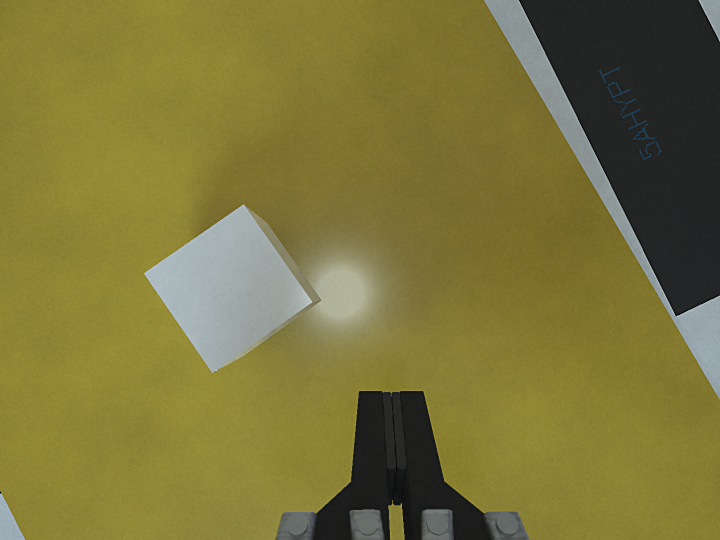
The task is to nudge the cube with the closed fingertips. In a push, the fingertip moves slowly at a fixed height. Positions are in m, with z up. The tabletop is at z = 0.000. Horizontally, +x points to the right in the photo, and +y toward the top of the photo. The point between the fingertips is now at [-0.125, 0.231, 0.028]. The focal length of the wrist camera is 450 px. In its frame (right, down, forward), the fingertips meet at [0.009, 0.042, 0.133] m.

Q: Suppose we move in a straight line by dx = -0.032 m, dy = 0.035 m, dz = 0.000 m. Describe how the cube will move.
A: It slides, and turns counterclockwise by about 25° (seen from above).

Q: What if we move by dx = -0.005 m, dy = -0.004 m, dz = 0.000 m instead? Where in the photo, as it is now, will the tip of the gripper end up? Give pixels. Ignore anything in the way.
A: [372, 426]

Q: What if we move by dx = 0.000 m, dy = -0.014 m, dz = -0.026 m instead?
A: [384, 433]

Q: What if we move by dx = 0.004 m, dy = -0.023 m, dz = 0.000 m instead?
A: [401, 492]

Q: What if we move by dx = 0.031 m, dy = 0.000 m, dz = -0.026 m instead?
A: [472, 392]
